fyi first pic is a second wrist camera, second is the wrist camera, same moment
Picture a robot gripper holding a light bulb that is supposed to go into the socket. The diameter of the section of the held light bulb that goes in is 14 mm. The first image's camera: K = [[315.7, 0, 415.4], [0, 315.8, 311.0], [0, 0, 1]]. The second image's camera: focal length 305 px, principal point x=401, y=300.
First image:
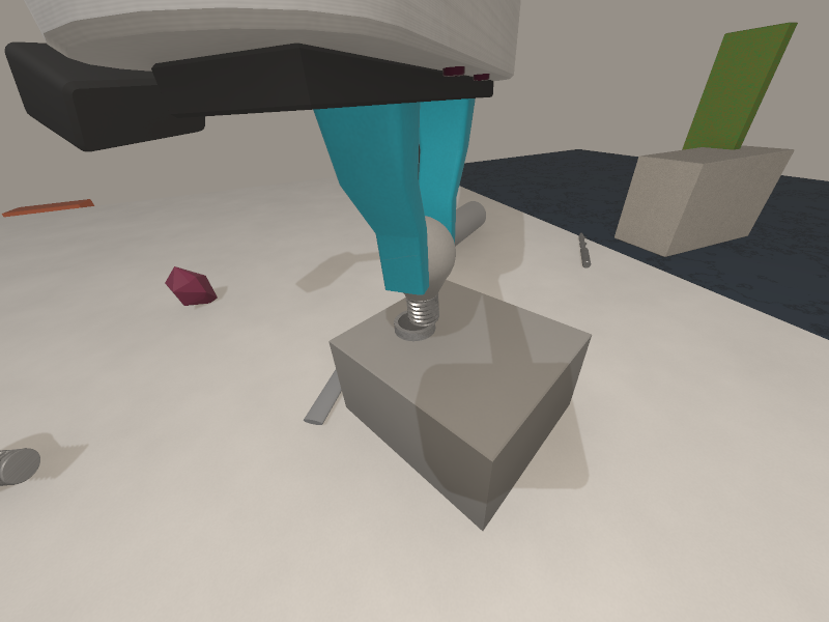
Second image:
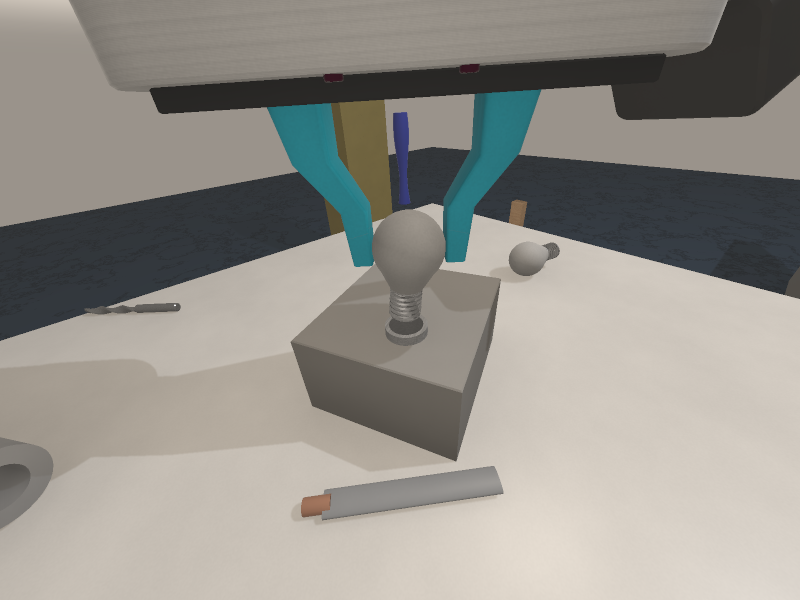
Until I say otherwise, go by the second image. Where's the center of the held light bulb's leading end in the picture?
x=404, y=313

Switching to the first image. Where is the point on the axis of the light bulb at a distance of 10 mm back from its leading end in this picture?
x=422, y=298

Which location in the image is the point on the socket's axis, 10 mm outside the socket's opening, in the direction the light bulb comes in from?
x=413, y=301

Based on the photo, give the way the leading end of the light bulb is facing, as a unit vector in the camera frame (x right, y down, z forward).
[0.08, 0.78, 0.62]

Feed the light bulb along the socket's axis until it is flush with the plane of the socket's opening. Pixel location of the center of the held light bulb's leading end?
x=424, y=321

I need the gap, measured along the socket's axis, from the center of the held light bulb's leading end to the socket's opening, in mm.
2.5

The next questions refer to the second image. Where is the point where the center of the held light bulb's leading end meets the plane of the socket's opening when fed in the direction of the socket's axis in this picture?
x=405, y=317

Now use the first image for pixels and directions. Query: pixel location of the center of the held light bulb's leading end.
x=423, y=317

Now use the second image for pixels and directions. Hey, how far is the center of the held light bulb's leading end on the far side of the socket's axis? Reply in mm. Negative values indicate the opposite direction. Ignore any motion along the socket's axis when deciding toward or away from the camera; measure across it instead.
4.4

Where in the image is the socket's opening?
x=406, y=323

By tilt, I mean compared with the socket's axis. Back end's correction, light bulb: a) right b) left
b

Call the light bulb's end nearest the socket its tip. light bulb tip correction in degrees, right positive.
5

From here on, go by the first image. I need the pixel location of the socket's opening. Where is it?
x=414, y=320

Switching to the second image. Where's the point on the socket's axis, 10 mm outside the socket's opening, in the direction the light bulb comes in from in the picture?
x=405, y=304

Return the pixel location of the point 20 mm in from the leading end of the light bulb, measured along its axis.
x=407, y=272

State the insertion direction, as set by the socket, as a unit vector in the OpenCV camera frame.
[0.05, 0.83, 0.55]
